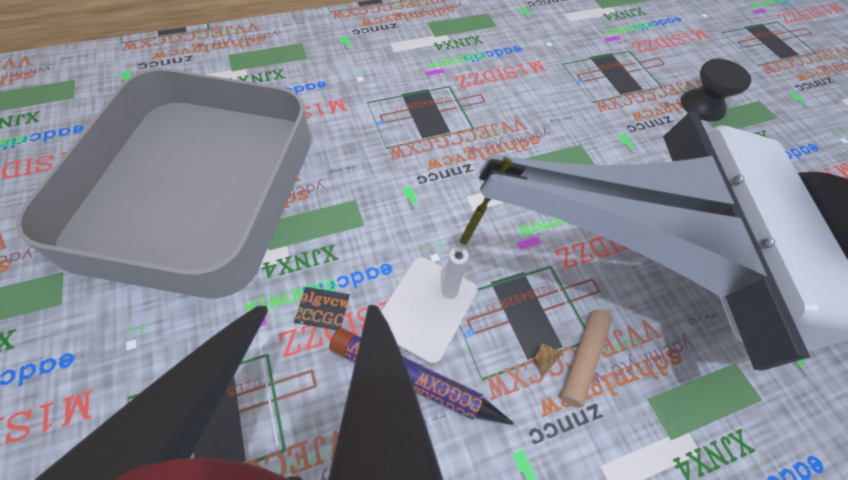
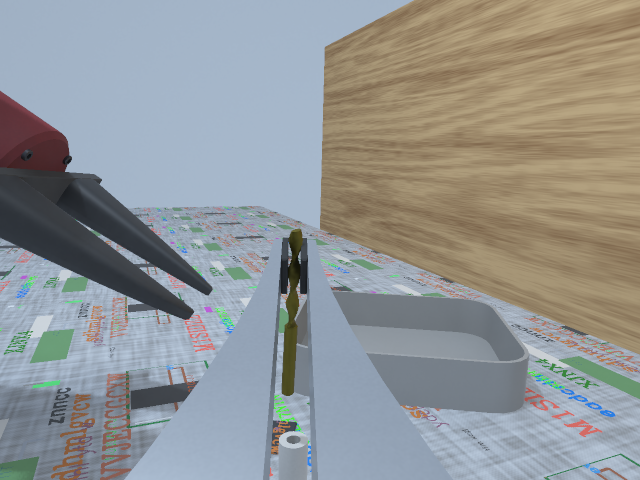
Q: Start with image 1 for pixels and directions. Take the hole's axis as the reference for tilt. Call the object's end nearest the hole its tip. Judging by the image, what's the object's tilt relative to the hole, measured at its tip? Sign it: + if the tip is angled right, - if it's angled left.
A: -9°

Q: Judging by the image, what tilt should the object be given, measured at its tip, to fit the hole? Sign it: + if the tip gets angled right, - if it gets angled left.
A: 9°

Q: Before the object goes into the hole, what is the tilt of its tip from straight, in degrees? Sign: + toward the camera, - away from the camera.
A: +4°

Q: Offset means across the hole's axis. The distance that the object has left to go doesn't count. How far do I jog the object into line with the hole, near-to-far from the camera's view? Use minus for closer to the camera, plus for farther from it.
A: +2.3 mm
